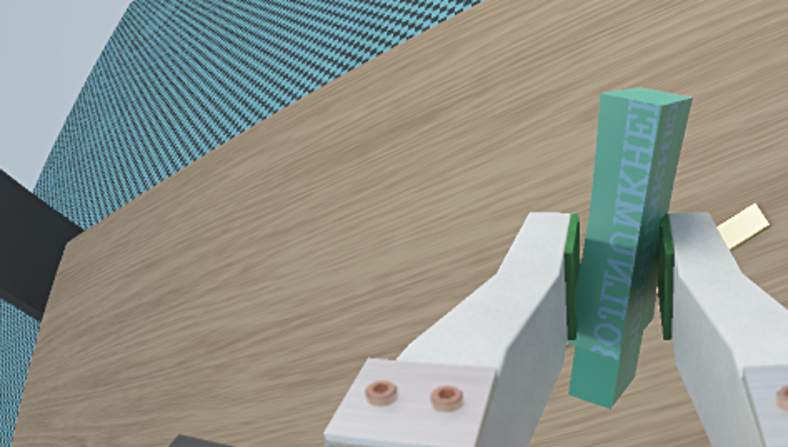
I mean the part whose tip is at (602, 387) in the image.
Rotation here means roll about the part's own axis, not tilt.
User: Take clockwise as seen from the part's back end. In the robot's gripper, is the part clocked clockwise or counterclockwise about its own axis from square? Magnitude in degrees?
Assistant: Clockwise, 20.3°

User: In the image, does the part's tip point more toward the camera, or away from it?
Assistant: Away
